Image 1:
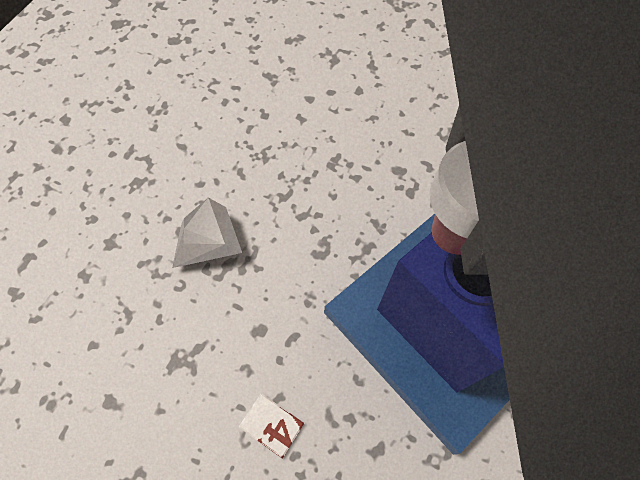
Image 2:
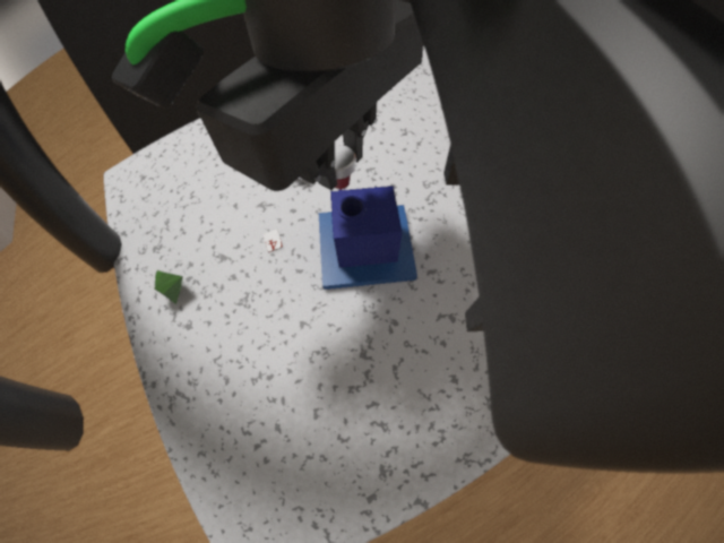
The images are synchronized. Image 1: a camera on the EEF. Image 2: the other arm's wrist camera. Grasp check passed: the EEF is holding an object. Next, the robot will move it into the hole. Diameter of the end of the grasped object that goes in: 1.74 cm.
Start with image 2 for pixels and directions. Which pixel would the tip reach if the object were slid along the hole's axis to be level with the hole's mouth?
x=342, y=196
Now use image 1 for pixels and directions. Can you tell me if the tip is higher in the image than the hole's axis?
yes
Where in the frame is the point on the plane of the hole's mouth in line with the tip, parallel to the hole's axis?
x=440, y=256
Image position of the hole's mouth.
x=480, y=270
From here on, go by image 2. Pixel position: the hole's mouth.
x=351, y=207
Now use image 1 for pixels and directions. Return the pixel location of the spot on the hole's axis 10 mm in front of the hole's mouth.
x=490, y=257
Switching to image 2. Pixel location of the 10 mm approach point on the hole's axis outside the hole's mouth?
x=351, y=199
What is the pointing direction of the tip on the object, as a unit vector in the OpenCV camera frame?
[0.02, 0.42, 0.91]
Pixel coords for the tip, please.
x=341, y=182
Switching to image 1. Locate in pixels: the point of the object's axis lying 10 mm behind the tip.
x=465, y=216
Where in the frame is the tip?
x=455, y=232
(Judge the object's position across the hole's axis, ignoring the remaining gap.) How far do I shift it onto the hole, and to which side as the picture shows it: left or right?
13 mm to the right
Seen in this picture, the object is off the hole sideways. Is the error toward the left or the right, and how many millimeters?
Toward the left, 13 mm
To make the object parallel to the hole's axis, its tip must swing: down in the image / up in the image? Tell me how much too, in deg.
0.0 deg
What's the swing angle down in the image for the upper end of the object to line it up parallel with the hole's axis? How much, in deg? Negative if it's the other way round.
0.0
